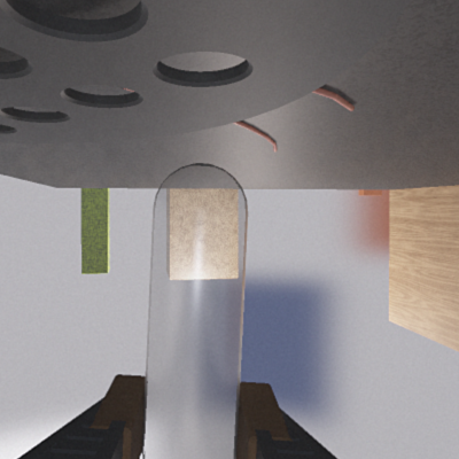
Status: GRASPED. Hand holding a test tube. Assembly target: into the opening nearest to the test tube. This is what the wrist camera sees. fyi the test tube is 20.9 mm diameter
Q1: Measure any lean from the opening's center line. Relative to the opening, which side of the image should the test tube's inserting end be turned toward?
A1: Left

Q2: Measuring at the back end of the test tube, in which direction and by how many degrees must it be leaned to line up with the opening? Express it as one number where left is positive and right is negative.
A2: -2.7°

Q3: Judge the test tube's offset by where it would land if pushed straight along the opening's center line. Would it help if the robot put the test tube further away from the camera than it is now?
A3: Yes
